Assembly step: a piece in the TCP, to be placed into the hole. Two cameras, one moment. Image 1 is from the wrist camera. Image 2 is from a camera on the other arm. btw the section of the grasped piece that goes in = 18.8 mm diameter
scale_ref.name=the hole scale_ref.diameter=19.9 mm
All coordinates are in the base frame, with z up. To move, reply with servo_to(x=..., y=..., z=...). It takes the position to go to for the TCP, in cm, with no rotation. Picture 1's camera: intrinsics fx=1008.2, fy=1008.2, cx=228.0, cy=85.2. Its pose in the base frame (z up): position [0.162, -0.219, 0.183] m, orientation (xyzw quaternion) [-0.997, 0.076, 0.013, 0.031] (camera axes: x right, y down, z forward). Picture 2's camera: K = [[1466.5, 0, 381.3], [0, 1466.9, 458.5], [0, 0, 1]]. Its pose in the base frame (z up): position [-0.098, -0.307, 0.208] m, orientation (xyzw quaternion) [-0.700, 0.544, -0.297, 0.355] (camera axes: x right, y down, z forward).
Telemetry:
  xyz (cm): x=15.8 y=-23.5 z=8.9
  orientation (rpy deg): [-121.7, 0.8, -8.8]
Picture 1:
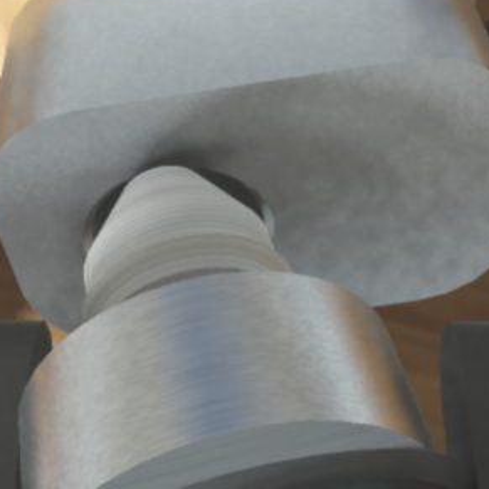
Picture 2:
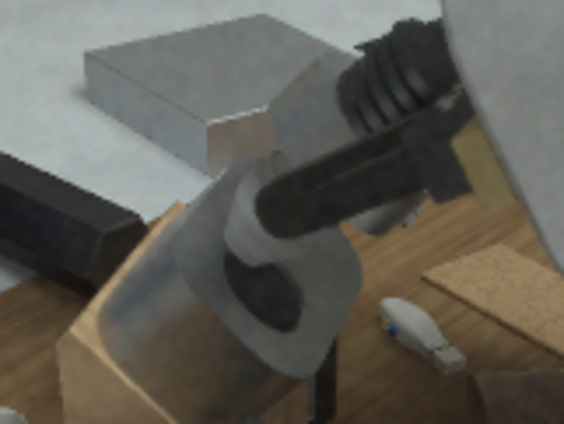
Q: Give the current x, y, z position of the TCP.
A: x=15.8 y=-23.5 z=8.9

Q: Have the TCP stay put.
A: servo_to(x=15.8, y=-23.5, z=8.9)
